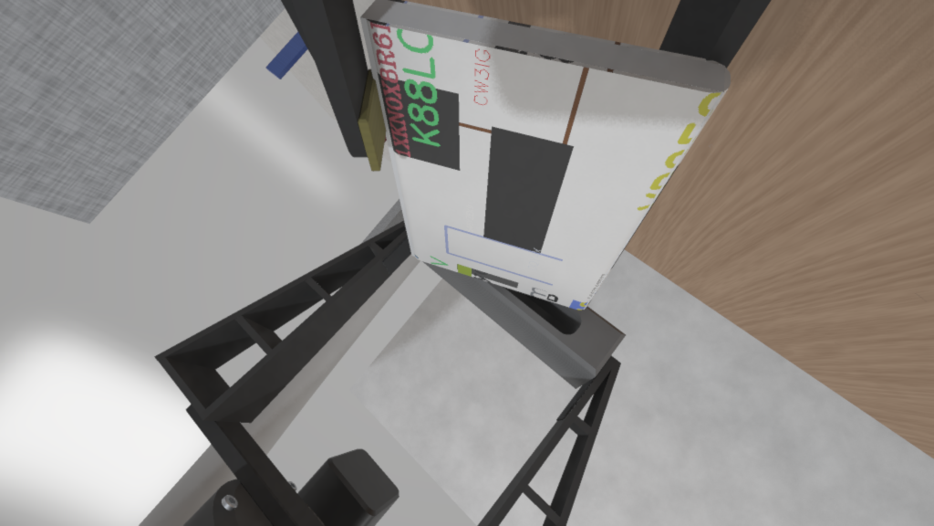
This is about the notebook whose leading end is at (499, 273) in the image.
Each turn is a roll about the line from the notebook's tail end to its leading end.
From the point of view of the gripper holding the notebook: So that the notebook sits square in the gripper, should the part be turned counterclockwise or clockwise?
counterclockwise
